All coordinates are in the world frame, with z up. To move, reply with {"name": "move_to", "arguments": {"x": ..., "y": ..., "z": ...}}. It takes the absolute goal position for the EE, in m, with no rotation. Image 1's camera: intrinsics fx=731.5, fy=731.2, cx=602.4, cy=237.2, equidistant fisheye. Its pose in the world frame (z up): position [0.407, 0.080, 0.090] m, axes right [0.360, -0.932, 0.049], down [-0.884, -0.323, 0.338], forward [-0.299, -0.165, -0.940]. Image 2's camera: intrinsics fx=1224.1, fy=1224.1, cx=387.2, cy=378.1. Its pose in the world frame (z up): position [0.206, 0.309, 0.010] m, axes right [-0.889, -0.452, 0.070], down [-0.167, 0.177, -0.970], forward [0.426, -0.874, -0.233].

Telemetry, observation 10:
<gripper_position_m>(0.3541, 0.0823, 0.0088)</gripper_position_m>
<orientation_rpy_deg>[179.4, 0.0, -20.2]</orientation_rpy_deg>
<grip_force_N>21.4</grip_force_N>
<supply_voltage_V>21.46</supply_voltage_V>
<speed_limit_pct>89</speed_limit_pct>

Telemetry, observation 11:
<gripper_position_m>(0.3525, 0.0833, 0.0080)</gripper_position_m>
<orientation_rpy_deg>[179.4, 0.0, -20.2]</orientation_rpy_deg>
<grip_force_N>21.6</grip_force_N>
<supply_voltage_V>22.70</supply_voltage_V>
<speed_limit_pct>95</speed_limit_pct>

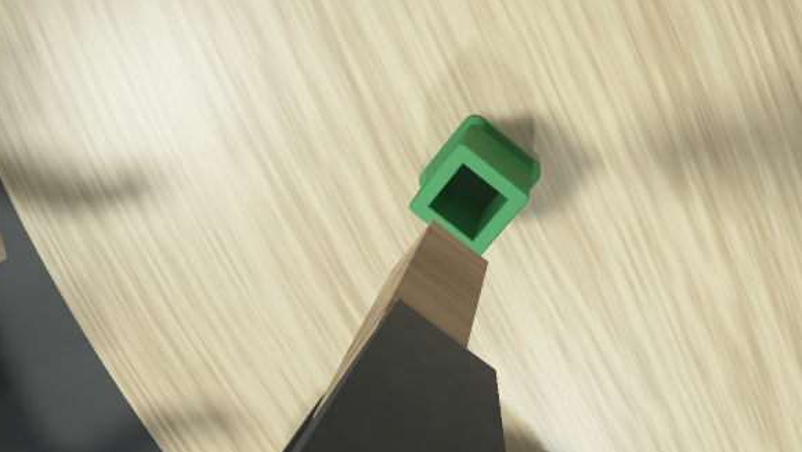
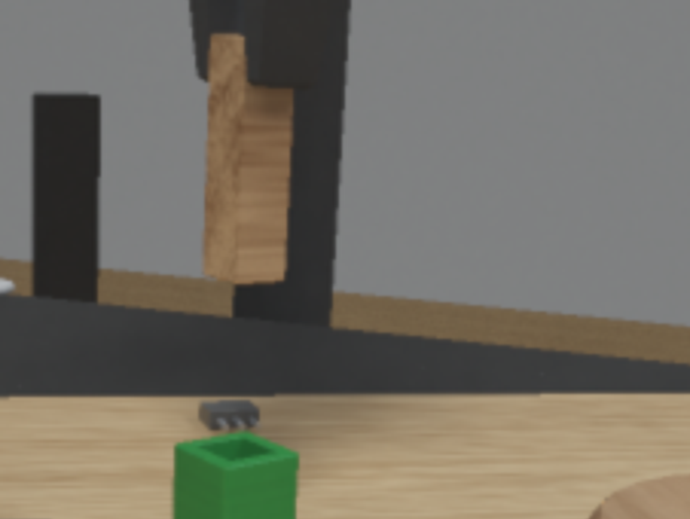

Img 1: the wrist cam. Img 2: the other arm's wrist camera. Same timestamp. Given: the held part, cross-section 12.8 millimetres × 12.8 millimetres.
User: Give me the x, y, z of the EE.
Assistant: (0.3525, 0.0833, 0.0080)

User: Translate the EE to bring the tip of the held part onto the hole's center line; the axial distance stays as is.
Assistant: {"name": "move_to", "arguments": {"x": 0.3524, "y": 0.0830, "z": 0.0080}}

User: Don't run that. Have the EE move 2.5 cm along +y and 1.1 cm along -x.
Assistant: {"name": "move_to", "arguments": {"x": 0.3415, "y": 0.1083, "z": 0.0080}}
